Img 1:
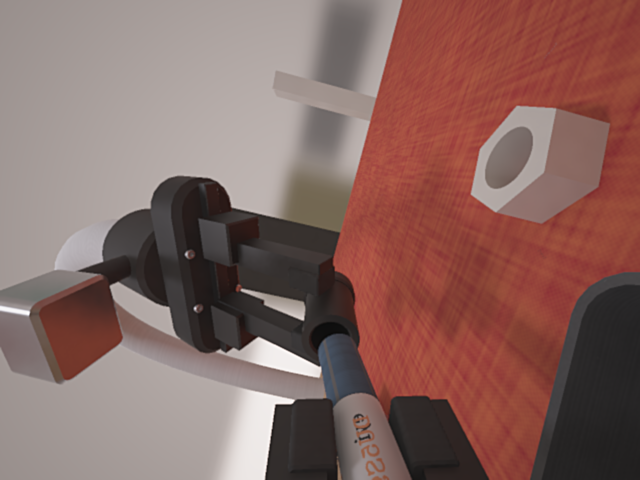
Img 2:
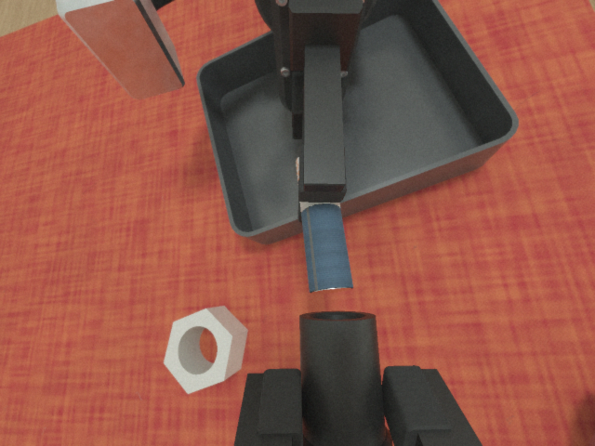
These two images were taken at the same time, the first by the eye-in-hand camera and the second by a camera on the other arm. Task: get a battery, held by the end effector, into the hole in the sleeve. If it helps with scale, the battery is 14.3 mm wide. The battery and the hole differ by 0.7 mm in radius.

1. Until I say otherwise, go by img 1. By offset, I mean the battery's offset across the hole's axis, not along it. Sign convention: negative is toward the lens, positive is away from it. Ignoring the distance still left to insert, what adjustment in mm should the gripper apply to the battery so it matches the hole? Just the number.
1
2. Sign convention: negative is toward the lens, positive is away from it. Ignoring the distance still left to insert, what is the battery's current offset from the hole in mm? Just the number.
-1
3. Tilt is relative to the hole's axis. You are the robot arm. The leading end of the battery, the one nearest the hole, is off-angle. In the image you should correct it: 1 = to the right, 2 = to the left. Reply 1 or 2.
1
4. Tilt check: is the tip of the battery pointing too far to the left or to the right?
left
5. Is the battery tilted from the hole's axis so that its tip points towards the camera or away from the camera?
Away
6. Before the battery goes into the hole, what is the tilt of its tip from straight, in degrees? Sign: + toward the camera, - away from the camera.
-4°
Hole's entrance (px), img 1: (330, 340)
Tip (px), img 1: (337, 350)
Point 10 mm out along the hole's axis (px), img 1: (331, 358)
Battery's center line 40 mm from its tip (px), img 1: (369, 460)
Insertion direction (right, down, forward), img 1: [0.02, -0.31, 0.95]
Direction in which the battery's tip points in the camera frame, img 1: [-0.12, -0.24, 0.96]
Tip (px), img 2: (331, 291)
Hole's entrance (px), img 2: (336, 315)
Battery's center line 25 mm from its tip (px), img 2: (321, 219)
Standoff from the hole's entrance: 7 mm
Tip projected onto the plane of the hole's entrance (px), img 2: (332, 314)
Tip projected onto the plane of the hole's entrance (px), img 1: (336, 338)
